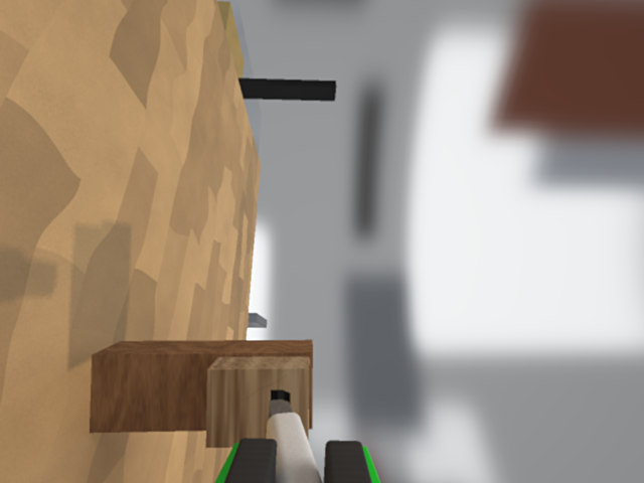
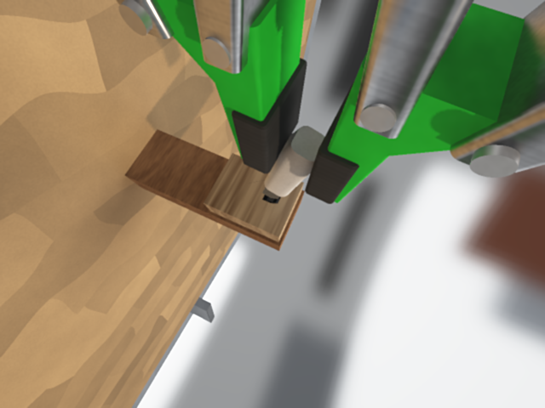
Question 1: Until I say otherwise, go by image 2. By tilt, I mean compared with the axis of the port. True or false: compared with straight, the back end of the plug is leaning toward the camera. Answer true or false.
true
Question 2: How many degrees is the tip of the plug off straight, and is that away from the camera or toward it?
6°, away from the camera
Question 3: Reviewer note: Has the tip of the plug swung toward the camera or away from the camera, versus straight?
The tip has swung 6° away from the camera.
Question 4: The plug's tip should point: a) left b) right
b
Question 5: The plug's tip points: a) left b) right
a
